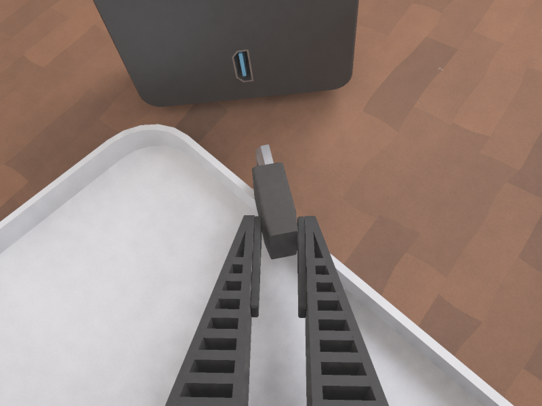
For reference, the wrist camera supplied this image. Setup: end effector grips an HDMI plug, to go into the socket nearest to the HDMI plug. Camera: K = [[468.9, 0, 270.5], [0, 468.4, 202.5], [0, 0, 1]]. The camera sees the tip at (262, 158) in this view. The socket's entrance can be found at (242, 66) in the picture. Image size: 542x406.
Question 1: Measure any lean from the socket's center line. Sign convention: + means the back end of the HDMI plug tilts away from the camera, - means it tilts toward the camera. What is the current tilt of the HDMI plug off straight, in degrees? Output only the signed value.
-2.6

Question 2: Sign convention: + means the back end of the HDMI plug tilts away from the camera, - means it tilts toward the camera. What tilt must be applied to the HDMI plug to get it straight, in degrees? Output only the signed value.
+2.6
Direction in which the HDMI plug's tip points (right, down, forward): [-0.20, -0.83, 0.52]

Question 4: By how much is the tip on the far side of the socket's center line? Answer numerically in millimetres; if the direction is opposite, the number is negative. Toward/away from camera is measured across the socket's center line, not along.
1.0

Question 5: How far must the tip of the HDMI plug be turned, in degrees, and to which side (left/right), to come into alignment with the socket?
8.6 degrees, right

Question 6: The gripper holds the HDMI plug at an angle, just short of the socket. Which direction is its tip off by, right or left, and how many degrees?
Left, 8.6 degrees
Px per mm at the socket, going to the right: 2.7
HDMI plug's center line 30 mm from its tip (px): (281, 237)
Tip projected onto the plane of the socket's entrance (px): (257, 68)
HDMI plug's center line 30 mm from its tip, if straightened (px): (266, 241)
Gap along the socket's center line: 40.5 mm
